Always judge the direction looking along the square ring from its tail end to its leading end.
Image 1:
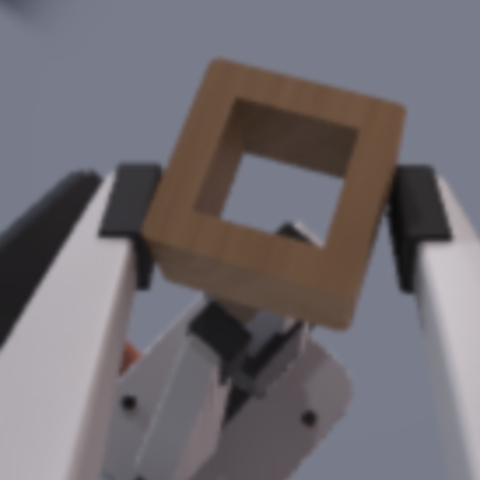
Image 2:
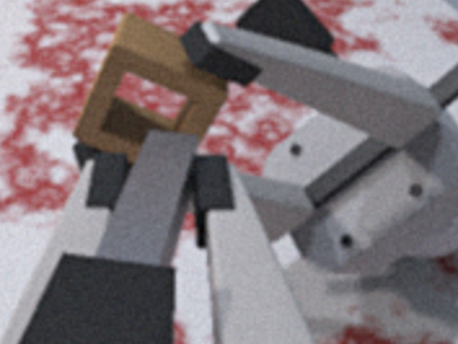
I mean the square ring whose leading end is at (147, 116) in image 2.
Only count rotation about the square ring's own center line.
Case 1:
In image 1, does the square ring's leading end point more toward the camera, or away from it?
Away

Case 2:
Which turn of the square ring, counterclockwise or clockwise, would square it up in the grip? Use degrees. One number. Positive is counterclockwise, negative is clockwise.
+17
